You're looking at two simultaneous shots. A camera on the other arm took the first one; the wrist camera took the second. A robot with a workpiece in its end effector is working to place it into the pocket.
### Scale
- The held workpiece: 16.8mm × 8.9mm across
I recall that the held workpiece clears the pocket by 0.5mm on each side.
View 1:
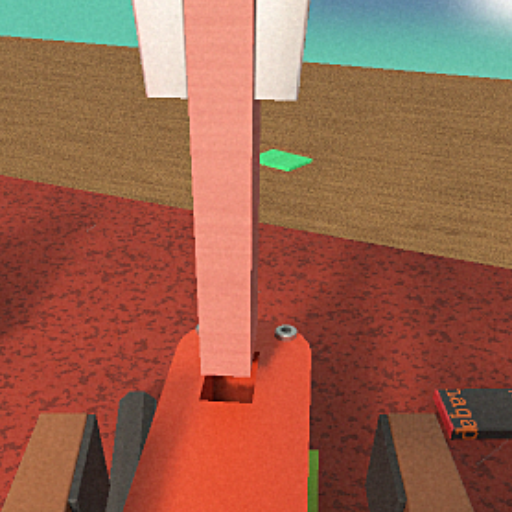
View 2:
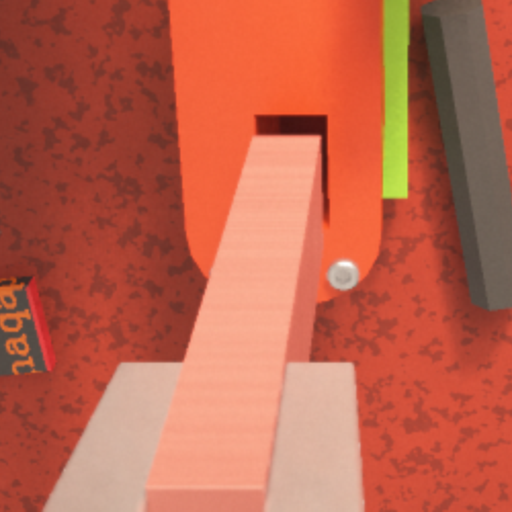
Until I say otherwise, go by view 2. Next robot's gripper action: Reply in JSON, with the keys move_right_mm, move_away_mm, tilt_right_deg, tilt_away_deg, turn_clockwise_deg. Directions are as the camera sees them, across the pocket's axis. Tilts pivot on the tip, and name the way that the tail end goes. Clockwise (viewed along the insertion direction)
{"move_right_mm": 0.0, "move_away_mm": 0.0, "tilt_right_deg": 0, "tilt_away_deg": 0, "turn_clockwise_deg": 0}
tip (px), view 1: x=230, y=351
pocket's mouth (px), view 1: x=230, y=375
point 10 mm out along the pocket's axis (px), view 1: x=230, y=331
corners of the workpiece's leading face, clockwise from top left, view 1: x=213, y=327, x=257, y=329, x=250, y=377, x=201, y=374
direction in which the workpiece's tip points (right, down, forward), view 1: [0.00, 0.80, 0.60]
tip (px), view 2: x=288, y=192
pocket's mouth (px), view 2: x=292, y=172
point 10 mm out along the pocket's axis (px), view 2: x=285, y=208
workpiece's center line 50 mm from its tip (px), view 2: x=234, y=454
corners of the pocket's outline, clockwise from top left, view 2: x=254, y=114, x=327, y=114, x=329, y=229, x=259, y=228
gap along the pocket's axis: 5.5 mm
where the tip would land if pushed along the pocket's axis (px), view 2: x=292, y=173
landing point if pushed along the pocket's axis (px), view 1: x=230, y=375
